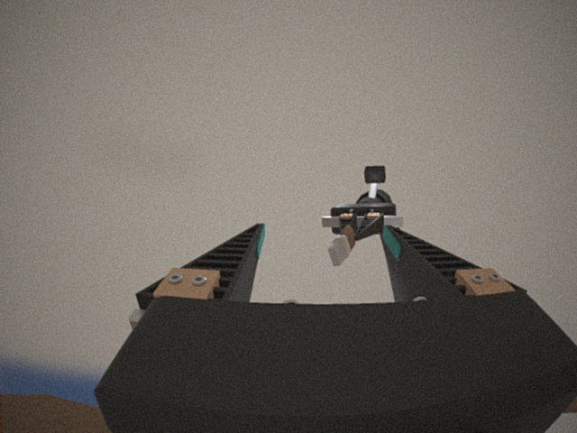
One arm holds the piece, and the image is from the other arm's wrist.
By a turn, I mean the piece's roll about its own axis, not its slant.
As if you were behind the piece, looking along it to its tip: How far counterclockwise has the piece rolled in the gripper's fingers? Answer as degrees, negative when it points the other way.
-14

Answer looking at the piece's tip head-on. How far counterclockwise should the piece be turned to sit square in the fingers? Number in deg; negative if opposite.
-14

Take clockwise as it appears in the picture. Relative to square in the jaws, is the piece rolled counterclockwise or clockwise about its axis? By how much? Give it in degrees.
14° counterclockwise

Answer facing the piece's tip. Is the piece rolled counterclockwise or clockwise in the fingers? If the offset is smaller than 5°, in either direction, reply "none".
counterclockwise
